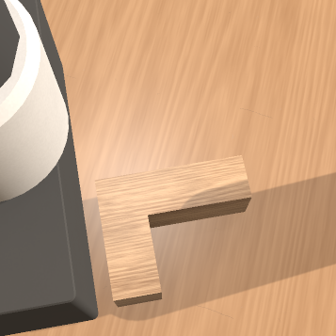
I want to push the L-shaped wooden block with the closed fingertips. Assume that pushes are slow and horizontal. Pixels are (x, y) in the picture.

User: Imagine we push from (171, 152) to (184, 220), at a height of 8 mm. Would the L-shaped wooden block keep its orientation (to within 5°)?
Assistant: No
